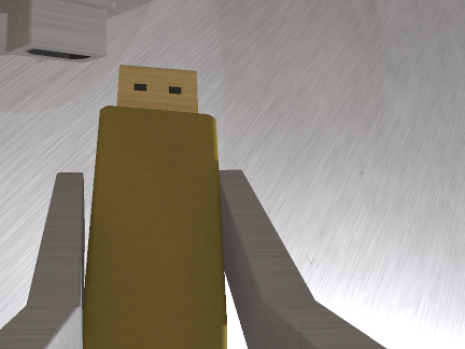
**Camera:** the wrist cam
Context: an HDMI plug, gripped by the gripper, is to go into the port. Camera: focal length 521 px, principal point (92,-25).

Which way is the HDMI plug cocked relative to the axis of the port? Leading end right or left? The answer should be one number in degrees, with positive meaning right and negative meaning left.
6

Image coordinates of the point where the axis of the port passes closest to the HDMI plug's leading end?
(57,83)

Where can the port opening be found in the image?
(57,54)

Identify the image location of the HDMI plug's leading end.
(156,72)

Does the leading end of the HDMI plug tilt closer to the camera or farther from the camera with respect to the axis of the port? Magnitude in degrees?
Farther, 17 degrees

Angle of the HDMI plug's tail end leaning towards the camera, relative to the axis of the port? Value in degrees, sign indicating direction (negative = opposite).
17

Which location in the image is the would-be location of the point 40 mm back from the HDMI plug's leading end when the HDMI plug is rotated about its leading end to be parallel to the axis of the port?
(171,326)

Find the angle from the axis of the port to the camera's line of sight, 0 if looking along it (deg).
78 degrees

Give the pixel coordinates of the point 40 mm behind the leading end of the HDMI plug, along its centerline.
(151,333)

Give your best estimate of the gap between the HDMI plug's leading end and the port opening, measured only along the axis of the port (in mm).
6.1 mm

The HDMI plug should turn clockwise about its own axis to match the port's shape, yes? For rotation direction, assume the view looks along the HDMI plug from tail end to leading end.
Yes

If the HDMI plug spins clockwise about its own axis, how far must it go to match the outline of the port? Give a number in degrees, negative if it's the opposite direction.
37

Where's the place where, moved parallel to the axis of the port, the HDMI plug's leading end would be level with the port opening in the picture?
(155,40)

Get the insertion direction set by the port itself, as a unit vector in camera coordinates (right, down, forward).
[-0.01, -0.94, 0.35]

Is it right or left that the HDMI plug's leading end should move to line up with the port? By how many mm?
Left, 19.4 mm

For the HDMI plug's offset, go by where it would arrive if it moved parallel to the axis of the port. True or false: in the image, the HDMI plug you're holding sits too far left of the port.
False

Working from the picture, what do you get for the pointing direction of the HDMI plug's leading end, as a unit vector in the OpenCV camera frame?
[0.09, -0.79, 0.61]

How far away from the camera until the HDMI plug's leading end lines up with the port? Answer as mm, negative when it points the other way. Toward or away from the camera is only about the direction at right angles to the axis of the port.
10.9

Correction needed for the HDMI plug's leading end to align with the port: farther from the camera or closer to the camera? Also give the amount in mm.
Farther, 10.9 mm
